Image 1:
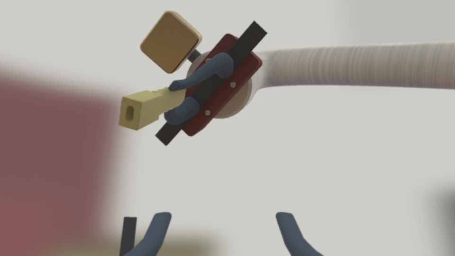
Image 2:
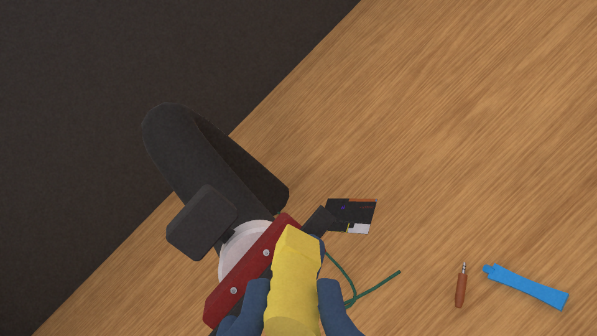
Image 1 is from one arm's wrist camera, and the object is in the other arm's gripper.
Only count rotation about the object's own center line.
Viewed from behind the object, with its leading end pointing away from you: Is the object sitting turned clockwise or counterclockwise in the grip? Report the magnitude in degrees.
Clockwise, 29°
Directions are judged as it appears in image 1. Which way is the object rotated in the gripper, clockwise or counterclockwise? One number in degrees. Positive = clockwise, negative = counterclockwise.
-29
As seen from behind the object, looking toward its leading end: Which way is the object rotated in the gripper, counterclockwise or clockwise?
Clockwise
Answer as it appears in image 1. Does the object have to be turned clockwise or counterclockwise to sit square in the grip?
Clockwise
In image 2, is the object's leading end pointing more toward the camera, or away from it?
Away
